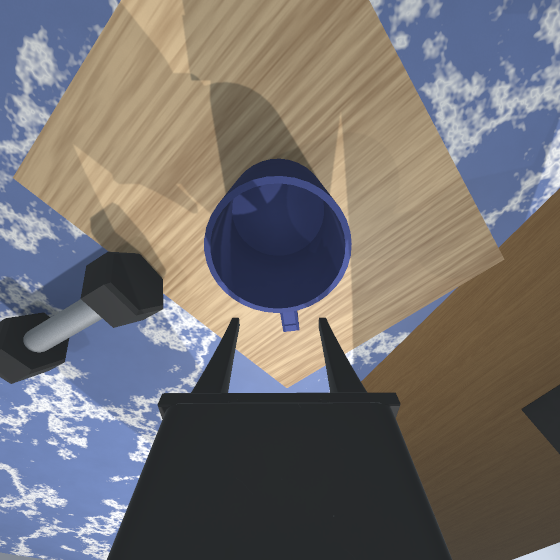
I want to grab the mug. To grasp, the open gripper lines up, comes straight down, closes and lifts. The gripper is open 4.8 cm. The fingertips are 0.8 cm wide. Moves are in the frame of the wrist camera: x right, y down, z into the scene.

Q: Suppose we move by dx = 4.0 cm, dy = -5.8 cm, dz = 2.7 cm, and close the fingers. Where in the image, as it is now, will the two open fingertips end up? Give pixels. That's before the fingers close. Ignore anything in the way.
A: (302, 233) and (369, 233)

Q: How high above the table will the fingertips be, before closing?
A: 4.2 cm

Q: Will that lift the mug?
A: Yes.
